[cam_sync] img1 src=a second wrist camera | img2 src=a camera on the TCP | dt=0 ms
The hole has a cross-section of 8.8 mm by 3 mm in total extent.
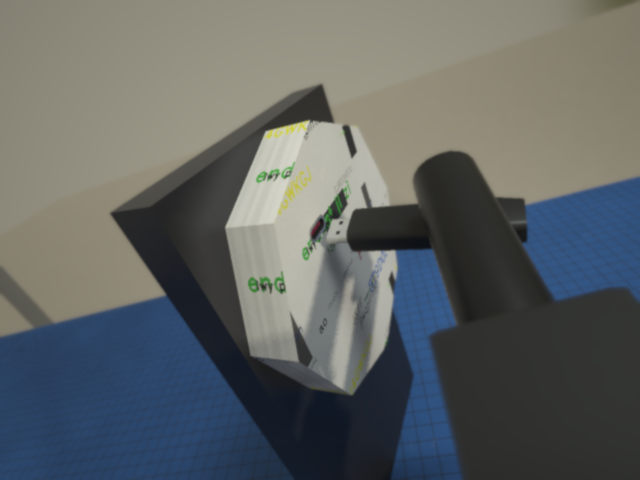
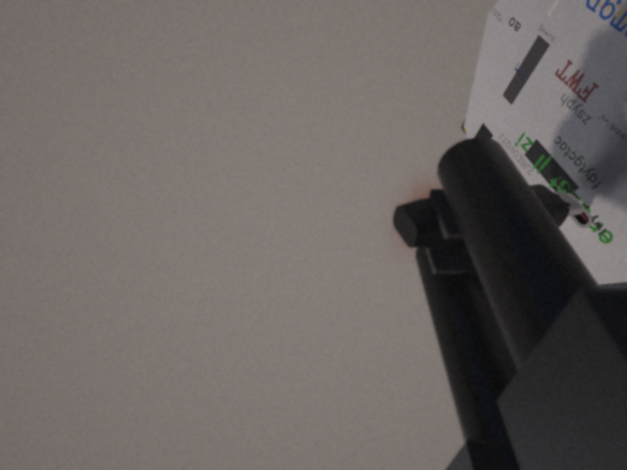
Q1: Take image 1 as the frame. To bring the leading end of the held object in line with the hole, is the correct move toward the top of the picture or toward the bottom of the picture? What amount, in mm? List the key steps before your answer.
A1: Tip at (330, 231), hole at (317, 228)
Gap along the axis ≈ 2.5 mm
Pushed straight in, it lands at (322, 232)
Its miss has a component of 3.9 px toward the bottom of the picture
Scale that way ≈ 3.56 px/mm
Offset = 3.9 / 3.56 = 1.1 mm
Answer: 1.1 mm up

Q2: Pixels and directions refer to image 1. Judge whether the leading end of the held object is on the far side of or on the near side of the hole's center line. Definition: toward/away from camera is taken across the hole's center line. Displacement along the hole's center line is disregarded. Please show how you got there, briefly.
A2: Image 1: tip at (330, 231), hole at (317, 228)
Image 2: tip at (570, 202), hole at (575, 210)
Let g be the gap along the axis, d the offset away from image 1's camera, and s the offset downward in image 1
s ≈ 1.1 mm
In image 1 it looks 3.4 mm out along the axis: 0.87 g + 0.49 d = 3.4
In image 2 it looks -2.3 mm across the axis (down is positive): -1.0 d + 0.07 s = -2.3
Solving: g = 2.6 mm, d = 2.4 mm
Answer: Far side

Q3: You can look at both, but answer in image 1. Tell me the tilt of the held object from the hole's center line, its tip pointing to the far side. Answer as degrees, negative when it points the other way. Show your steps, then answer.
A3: Tip at (330, 231)
30 mm back along its center line: (441, 224)
If it were straight, that would be at (440, 222)
The difference has a component of 1.3 px to the far side
At about 0.84 px/mm, that's 1.3 / 0.84 = 1.5 mm
Its back end leans asin(1.5 / 30) = 3° that way, so its tip points to the near side
Answer: -3

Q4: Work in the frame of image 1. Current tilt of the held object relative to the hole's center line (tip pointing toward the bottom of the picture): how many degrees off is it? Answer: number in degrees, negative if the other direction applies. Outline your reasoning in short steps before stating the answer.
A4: Tip at (330, 231)
30 mm back along its center line: (441, 224)
If it were straight, that would be at (440, 222)
The difference has a component of 2.2 px toward the bottom of the picture
At about 4.12 px/mm, that's 2.2 / 4.12 = 0.5 mm
Its back end leans asin(0.5 / 30) = 1° that way, so its tip points toward the top of the picture
Answer: -1

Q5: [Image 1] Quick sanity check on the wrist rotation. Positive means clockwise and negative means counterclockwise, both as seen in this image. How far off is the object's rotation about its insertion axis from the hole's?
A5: -14°

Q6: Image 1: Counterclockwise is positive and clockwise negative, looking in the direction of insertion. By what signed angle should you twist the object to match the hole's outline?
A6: -14°
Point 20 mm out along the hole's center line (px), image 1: (386, 222)
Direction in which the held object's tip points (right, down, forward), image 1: [-0.89, 0.04, 0.44]
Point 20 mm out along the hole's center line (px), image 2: (513, 224)
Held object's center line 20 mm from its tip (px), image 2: (506, 211)
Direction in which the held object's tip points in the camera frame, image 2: [0.95, -0.13, 0.28]
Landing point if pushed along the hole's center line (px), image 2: (577, 200)
